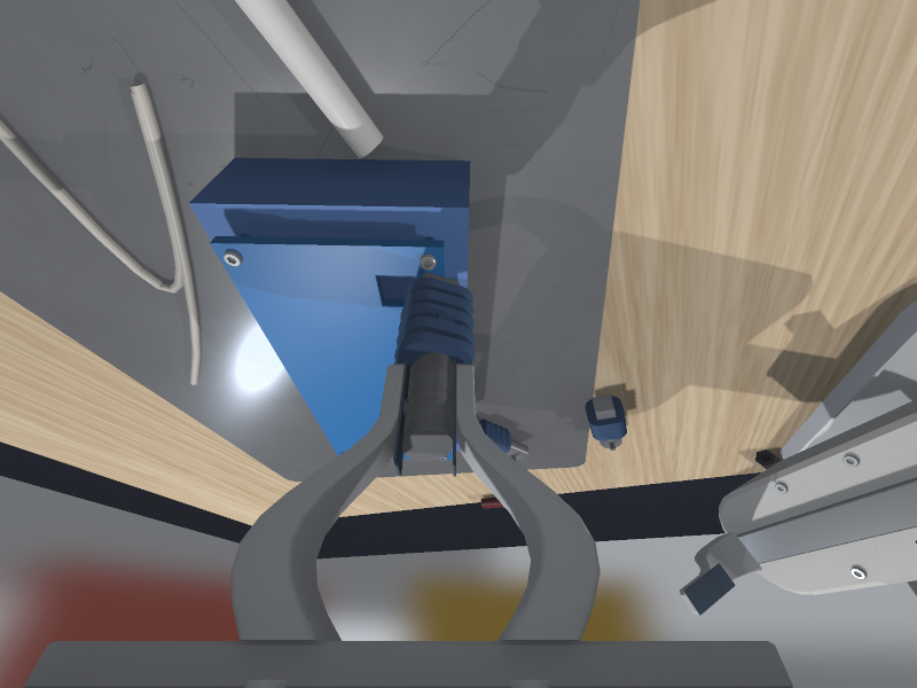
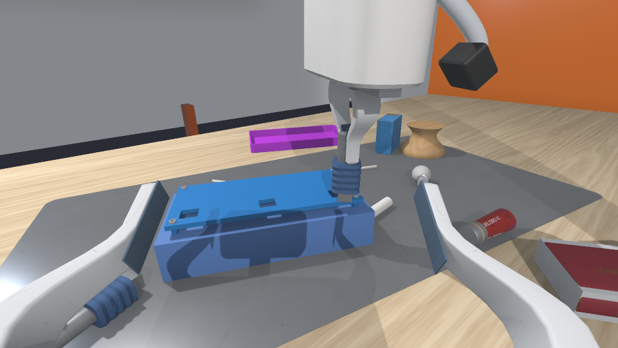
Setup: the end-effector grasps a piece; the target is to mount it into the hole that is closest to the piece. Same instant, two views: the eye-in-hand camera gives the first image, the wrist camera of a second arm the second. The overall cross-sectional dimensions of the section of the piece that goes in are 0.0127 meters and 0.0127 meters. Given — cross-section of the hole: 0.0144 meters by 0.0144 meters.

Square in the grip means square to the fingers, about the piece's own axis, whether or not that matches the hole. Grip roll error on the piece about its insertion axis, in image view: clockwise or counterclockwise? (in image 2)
clockwise

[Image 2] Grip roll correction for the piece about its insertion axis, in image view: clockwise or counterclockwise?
counterclockwise

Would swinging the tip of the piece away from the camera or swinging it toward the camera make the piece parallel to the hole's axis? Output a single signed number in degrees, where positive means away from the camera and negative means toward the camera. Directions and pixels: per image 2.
-1.3

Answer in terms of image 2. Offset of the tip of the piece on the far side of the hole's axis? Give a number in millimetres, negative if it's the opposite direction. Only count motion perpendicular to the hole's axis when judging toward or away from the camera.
-12.5

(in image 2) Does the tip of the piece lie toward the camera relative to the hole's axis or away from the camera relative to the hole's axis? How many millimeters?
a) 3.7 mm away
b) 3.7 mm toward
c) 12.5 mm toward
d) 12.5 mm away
c

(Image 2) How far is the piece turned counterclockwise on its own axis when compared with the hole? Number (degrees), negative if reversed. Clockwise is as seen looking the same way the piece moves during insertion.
-19.4

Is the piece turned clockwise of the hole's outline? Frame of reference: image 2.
Yes.

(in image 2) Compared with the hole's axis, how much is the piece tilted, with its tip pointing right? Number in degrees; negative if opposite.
-1.7

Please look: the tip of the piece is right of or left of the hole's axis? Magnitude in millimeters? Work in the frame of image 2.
6.8 mm right
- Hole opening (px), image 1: (399, 292)
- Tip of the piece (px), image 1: (437, 289)
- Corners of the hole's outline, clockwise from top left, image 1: (376, 276), (416, 276), (420, 306), (382, 306)
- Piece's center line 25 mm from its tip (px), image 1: (433, 340)
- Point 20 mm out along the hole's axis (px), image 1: (390, 332)
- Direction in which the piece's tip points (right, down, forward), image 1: [0.00, -0.75, 0.66]
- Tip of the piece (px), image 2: (344, 198)
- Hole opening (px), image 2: (337, 193)
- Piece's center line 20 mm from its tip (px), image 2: (345, 178)
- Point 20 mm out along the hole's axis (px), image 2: (337, 173)
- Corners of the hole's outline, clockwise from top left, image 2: (327, 190), (341, 188), (347, 195), (332, 197)
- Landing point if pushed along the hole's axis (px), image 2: (344, 199)
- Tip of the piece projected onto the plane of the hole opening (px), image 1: (437, 288)

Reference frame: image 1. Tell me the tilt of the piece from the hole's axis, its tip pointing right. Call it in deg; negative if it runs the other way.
-1.5

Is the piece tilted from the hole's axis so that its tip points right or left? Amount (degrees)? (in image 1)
1.5° left
